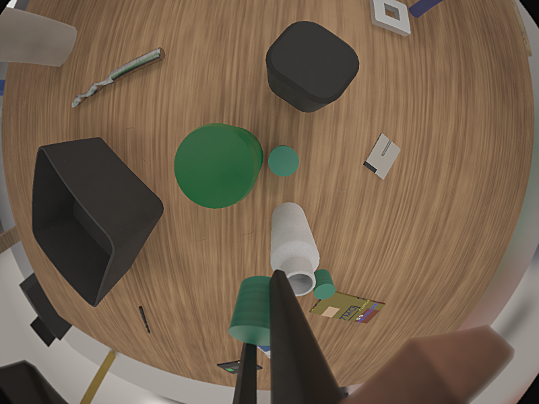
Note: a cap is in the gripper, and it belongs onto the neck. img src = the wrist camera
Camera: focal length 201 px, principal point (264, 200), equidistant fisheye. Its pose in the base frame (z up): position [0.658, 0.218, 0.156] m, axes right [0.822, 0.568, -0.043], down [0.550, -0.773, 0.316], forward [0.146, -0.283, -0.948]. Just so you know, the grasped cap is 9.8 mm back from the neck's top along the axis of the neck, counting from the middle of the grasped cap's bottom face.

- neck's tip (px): (298, 284)
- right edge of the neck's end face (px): (315, 283)
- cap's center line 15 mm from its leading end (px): (258, 320)
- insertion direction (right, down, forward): [0.04, -0.32, 0.95]
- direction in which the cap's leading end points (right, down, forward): [0.12, -0.50, 0.86]
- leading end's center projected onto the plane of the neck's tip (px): (264, 275)

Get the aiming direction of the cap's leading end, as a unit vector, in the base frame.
[-0.05, 0.22, -0.98]

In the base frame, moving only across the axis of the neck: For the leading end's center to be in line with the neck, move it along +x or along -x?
+x

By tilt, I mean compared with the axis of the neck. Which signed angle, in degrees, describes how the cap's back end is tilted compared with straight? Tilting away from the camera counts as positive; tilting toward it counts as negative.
+12°

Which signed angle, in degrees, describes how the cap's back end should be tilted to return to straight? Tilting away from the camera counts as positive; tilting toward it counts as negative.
-12°

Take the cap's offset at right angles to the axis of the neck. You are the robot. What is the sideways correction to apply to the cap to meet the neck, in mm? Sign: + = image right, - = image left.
+15.8 mm

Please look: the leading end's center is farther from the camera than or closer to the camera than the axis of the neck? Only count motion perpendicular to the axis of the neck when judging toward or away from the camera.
closer

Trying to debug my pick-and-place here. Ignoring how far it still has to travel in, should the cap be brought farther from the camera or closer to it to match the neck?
Farther
